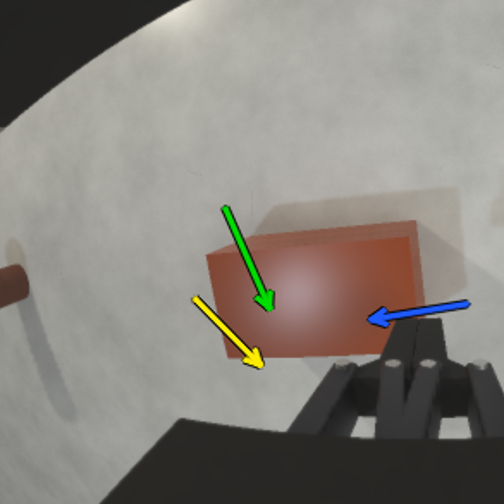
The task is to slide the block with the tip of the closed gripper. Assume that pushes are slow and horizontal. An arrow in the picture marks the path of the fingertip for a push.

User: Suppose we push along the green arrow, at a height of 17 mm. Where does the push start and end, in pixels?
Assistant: From [225, 208] to [269, 307]

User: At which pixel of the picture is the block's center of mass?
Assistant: [323, 287]

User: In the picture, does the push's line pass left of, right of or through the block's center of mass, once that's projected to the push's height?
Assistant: Left of it

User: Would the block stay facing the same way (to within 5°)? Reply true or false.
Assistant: false
